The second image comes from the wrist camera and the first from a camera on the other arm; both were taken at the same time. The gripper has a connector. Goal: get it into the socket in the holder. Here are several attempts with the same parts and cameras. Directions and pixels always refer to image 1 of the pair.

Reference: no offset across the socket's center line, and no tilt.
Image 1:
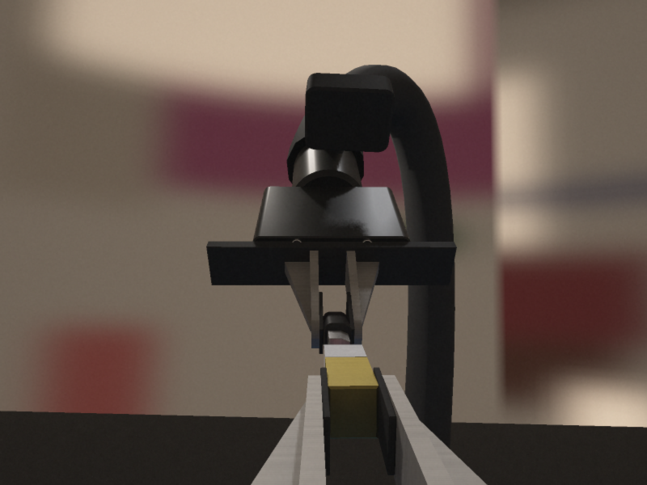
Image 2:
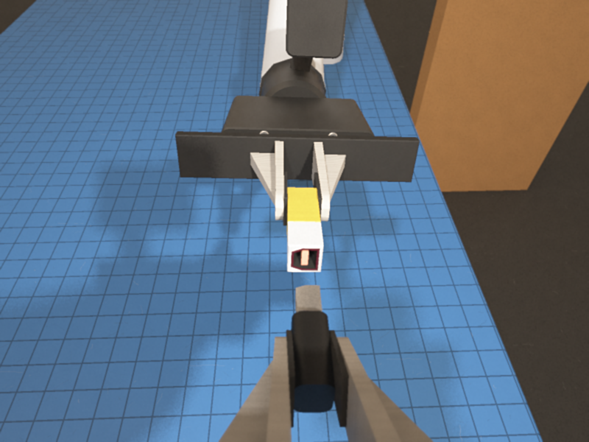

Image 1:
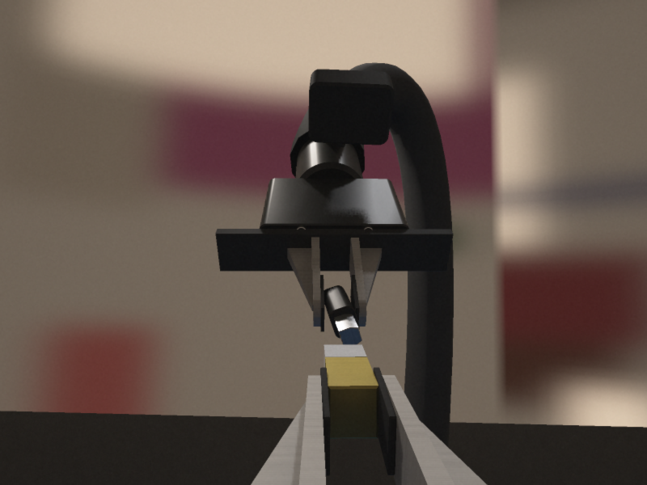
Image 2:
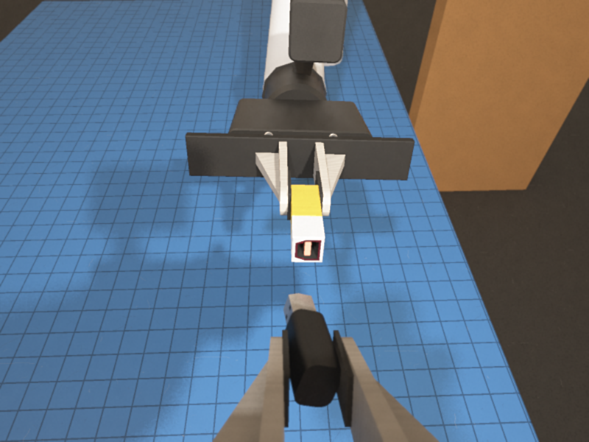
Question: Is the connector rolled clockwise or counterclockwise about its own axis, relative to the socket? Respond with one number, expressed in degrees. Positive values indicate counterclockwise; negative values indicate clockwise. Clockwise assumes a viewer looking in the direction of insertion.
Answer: -18

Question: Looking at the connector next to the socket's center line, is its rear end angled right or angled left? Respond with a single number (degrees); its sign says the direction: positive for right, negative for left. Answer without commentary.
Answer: -3

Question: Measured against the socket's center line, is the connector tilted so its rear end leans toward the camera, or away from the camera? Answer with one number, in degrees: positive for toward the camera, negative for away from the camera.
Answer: 15
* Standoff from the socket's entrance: 27.3 mm
